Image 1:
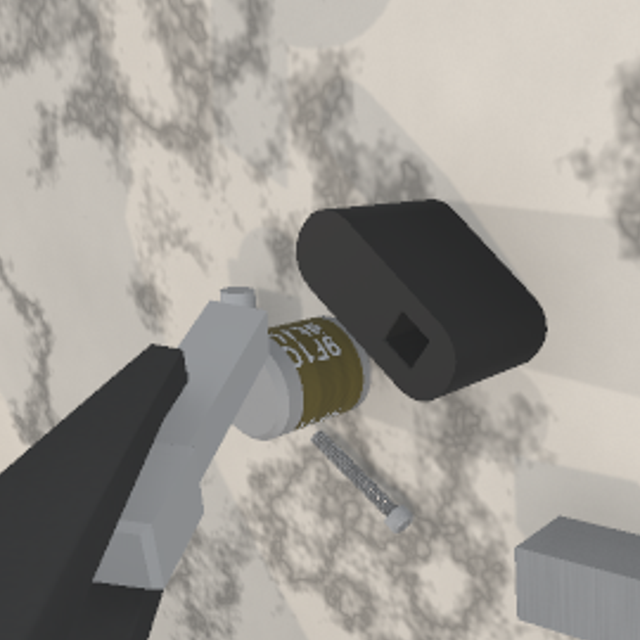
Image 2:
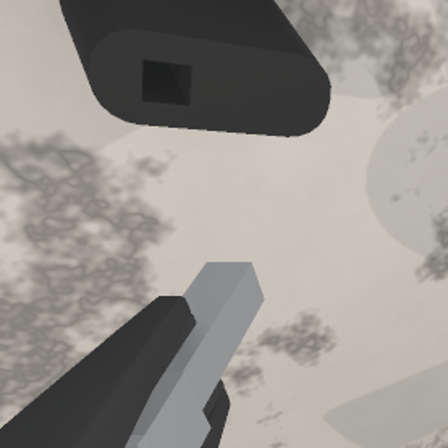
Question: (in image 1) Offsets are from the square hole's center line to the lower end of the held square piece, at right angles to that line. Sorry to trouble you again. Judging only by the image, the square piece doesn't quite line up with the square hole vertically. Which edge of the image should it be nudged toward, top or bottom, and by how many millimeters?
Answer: Bottom, 10.0 mm
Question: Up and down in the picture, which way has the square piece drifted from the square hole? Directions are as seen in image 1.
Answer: Up
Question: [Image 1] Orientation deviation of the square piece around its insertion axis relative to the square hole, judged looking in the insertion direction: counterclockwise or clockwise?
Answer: counterclockwise
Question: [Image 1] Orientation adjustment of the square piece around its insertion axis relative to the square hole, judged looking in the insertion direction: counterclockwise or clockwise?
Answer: clockwise
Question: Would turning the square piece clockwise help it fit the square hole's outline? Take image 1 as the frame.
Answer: Yes.
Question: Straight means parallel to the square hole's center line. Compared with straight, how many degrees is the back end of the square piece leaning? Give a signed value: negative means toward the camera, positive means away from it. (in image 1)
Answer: -20°
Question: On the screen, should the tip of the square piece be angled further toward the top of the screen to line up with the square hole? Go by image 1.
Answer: No
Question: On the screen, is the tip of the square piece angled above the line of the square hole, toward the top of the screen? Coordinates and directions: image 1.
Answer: Yes
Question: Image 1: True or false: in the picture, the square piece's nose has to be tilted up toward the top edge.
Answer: False
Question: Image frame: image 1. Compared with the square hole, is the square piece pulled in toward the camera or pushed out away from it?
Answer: Pulled in
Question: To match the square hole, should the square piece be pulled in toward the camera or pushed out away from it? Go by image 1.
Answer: Pushed out
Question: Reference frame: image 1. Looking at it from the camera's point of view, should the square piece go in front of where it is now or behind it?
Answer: behind
